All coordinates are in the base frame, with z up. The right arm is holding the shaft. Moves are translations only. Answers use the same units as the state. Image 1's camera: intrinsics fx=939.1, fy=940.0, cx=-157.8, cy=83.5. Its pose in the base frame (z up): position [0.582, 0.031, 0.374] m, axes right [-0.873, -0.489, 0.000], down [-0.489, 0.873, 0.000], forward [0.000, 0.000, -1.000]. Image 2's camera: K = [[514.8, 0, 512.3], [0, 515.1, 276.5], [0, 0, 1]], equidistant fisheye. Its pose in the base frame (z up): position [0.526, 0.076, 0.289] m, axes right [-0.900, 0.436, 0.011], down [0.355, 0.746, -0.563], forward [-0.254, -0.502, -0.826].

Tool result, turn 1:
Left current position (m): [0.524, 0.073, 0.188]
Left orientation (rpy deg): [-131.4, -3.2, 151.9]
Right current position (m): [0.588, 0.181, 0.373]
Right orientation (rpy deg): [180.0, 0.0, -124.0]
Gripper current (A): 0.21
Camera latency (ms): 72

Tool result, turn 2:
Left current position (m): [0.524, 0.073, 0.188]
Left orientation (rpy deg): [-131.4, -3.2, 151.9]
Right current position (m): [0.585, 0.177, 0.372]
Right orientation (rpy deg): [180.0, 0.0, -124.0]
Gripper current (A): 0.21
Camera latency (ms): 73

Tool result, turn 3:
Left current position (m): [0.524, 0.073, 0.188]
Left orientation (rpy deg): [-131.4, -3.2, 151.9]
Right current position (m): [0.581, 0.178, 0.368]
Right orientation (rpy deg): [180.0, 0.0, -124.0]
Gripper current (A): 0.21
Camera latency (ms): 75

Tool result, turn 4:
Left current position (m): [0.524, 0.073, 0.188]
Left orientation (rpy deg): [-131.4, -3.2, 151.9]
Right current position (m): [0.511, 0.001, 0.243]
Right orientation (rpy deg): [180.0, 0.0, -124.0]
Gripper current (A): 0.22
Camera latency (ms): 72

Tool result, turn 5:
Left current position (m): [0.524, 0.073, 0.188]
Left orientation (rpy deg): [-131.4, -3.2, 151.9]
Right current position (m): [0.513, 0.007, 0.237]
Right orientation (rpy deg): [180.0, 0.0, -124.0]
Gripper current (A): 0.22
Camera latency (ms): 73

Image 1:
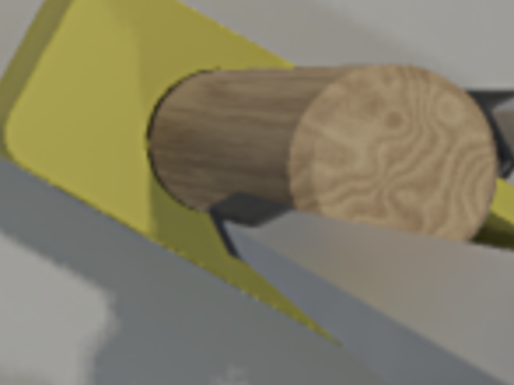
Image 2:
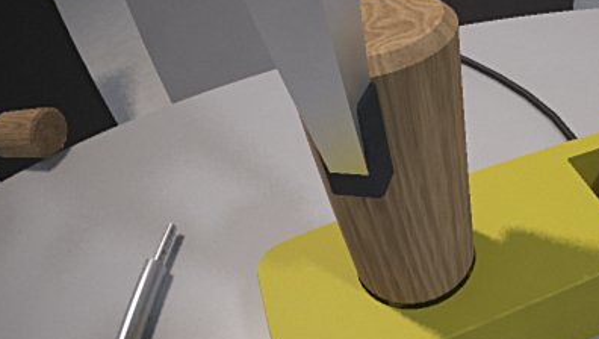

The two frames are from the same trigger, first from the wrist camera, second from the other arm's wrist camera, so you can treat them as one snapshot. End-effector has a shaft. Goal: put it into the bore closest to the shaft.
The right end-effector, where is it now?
[0.513, 0.007, 0.237]
